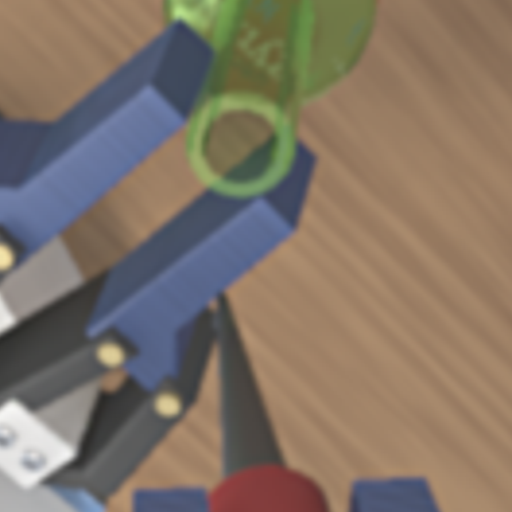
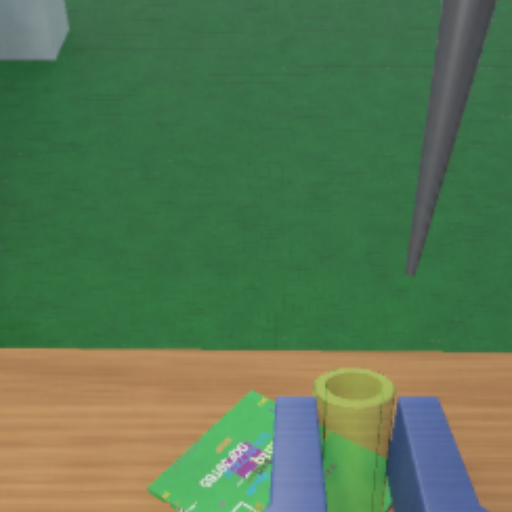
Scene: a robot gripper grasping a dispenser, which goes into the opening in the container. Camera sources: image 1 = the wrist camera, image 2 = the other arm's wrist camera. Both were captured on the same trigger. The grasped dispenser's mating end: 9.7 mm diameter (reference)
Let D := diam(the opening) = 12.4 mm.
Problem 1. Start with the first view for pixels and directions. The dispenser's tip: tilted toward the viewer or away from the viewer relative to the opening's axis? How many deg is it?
away, 2°
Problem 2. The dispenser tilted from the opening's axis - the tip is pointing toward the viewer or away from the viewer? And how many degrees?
away, 2°
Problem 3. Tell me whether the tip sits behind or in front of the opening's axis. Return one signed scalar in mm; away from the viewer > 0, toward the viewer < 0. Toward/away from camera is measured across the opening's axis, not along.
10.8
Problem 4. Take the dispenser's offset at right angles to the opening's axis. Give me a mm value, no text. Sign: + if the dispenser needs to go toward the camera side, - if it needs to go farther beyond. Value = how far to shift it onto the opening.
10.8
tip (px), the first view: [221, 297]
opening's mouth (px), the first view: [240, 146]
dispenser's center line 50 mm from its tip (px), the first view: [260, 505]
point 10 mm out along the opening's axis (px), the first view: [234, 175]
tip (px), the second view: [410, 274]
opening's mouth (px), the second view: [354, 385]
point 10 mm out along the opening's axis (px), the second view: [357, 342]
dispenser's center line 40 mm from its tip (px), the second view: [463, 29]
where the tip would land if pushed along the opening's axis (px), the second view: [396, 403]
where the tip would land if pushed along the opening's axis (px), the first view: [238, 210]
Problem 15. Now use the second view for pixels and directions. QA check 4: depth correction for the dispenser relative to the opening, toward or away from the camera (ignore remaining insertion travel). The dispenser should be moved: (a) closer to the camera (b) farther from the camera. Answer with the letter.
b
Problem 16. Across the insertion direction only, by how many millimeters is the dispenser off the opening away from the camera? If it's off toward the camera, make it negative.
-6.2 mm
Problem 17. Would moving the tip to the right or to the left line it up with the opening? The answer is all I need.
left
